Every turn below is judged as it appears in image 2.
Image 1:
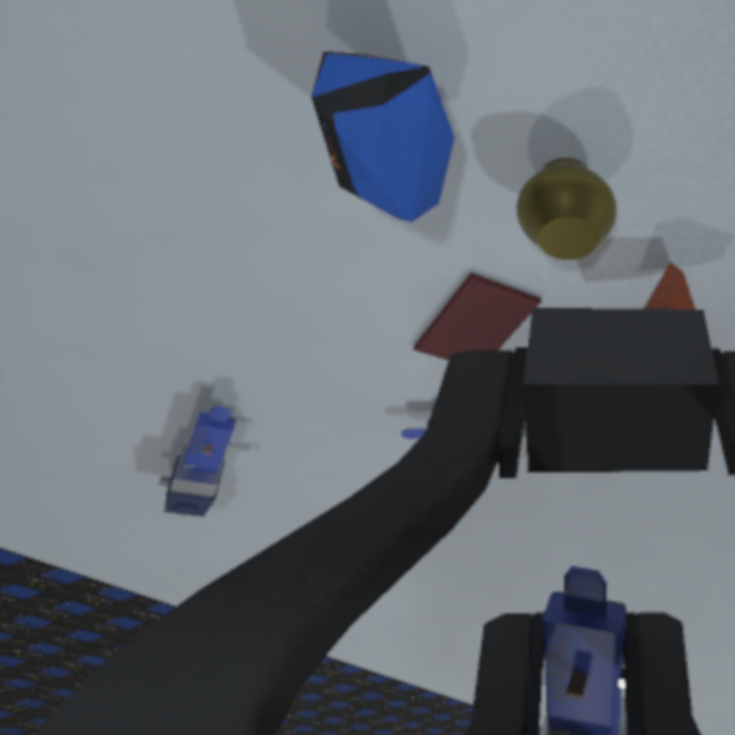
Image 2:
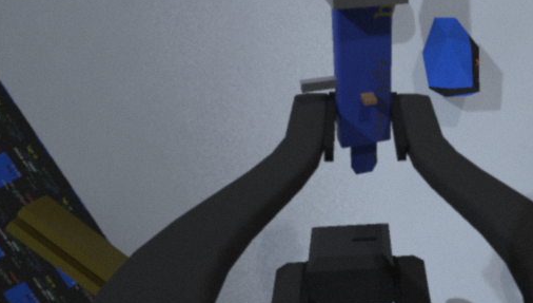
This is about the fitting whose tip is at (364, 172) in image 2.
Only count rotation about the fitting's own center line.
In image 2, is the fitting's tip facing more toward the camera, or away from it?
Away
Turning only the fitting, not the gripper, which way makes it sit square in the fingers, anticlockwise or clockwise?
Clockwise
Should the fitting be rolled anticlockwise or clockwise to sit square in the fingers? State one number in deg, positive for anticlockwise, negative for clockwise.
-14
